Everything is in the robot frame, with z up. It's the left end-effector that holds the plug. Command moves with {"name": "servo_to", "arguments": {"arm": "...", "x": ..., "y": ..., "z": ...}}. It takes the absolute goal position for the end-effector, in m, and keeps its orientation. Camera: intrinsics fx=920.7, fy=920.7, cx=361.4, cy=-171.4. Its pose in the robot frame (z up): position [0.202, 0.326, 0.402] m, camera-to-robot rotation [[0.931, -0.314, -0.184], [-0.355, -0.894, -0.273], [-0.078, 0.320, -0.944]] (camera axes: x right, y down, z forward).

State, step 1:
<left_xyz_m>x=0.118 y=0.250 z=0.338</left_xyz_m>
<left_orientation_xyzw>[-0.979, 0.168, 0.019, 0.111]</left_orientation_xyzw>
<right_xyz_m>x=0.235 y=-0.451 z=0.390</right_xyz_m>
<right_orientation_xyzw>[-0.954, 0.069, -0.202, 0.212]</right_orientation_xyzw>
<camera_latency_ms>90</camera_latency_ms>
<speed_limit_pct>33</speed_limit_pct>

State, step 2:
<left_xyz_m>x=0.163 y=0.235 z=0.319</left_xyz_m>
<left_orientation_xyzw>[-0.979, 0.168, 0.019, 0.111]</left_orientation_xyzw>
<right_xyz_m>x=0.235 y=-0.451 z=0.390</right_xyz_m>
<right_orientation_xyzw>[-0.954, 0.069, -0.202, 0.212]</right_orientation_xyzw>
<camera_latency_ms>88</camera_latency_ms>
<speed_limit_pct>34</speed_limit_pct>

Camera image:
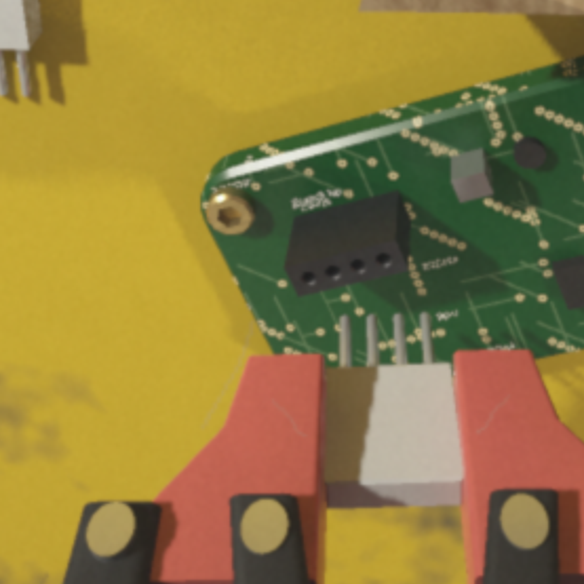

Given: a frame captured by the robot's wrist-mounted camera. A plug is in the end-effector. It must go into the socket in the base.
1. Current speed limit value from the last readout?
34%

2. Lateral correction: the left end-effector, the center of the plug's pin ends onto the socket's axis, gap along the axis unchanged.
{"name": "servo_to", "arguments": {"arm": "left", "x": 0.161, "y": 0.243, "z": 0.319}}

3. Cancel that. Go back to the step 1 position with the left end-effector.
{"name": "servo_to", "arguments": {"arm": "left", "x": 0.118, "y": 0.250, "z": 0.338}}
